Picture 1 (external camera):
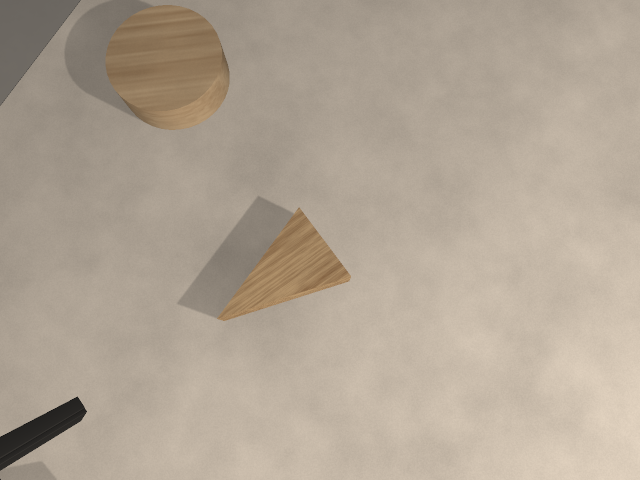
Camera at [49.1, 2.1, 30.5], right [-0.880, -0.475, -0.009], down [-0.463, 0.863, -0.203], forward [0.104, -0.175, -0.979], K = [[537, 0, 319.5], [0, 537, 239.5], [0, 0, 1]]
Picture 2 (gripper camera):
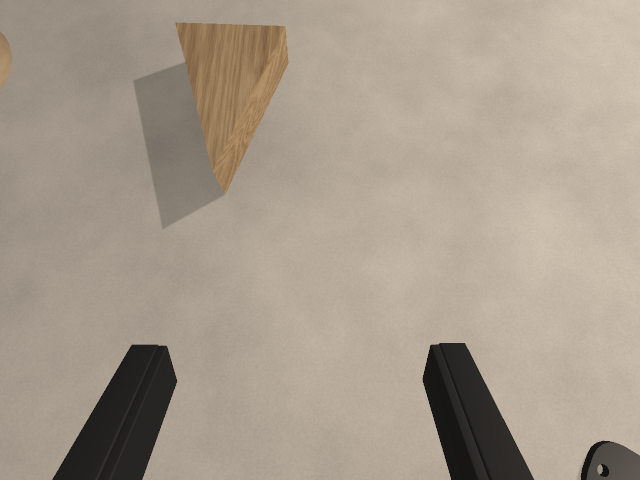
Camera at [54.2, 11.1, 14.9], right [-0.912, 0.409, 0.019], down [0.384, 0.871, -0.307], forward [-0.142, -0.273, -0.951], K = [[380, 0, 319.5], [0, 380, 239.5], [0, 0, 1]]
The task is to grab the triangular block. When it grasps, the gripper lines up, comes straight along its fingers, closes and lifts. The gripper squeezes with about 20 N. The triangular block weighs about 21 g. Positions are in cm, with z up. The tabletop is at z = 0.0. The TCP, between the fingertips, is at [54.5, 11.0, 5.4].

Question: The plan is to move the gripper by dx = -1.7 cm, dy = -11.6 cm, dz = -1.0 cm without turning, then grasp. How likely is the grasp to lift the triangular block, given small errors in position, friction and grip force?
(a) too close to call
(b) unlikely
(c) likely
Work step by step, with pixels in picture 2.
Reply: Open fingertips: [128, 24] and [299, 26]
Their height above the table: 4.4 cm
Way in: clear.
Between the pads: nothing. They close 2.3 cm to the side of it.
Answer: b
